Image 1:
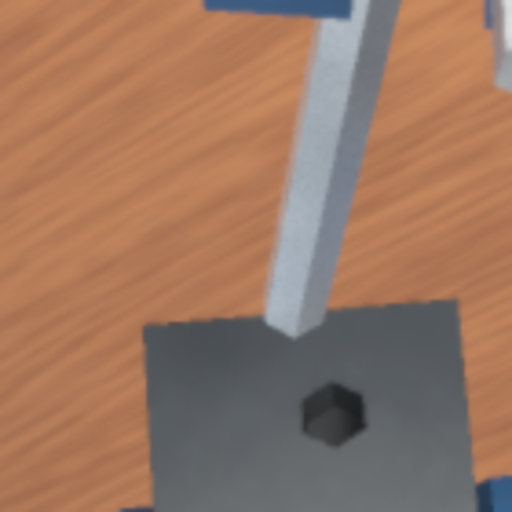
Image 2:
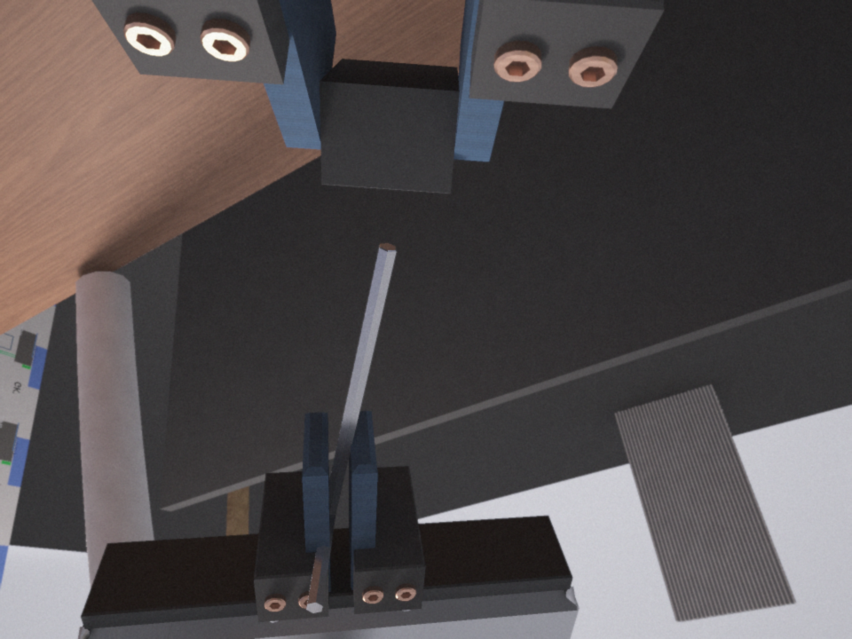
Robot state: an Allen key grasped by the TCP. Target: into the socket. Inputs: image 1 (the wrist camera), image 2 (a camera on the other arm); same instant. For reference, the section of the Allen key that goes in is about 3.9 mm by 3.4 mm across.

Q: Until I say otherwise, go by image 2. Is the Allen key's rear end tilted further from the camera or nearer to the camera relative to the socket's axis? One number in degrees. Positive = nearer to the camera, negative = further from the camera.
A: -1

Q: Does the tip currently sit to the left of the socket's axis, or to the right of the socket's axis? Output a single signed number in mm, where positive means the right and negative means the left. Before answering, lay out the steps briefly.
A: Tip at [388, 246], socket at [384, 160]
Gap along the axis ≈ 17.1 mm
Pushed straight in, it lands at [391, 161]
Its miss has a component of 7.1 px to the right
Scale that way ≈ 5.44 px/mm
Offset = 7.1 / 5.44 = 1.3 mm
Answer: 1.3

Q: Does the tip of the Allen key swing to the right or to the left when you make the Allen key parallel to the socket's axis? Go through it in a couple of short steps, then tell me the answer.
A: Tip at [388, 246]
50 mm back along its center line: [346, 435]
If it were straight, that would be at [381, 439]
The difference has a component of 34.8 px to the left
At about 4.22 px/mm, that's 34.8 / 4.22 = 8.2 mm
Its rear end leans asin(8.2 / 50) = 9° that way, so its tip points to the right
Answer: left

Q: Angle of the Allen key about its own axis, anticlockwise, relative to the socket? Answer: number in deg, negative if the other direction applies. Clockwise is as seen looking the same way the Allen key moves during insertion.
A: -2
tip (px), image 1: [293, 309]
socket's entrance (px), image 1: [333, 412]
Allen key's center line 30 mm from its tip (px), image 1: [347, 54]
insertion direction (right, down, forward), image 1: [0.01, 0.26, 0.97]
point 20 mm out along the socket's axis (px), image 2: [381, 259]
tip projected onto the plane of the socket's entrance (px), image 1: [313, 414]
